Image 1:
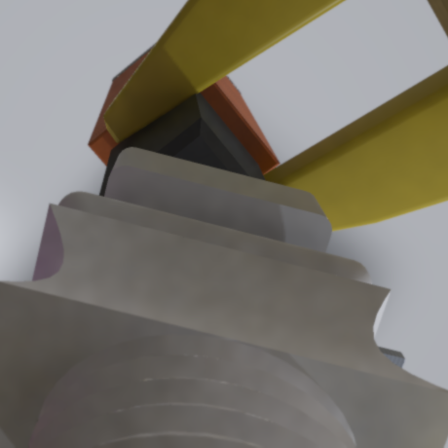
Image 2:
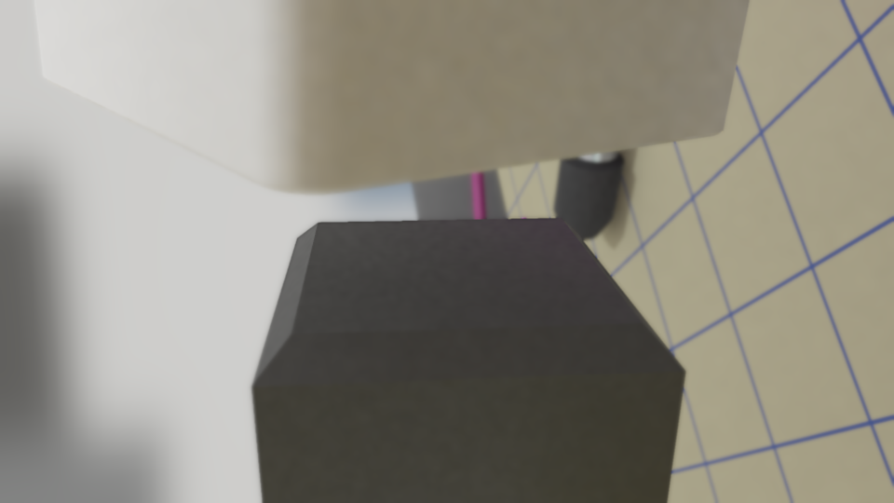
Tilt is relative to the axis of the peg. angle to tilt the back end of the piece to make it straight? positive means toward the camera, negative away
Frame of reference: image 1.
-2.9°
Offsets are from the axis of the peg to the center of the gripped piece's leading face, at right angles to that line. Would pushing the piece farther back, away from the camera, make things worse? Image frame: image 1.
Yes
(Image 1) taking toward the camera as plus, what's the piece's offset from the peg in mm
-5.7 mm
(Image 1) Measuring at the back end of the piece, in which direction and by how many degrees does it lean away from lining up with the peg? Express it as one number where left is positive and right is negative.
+1.9°
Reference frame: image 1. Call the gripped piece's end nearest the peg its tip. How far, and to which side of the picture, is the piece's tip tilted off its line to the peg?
1.9° to the right
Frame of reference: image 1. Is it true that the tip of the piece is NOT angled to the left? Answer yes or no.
yes
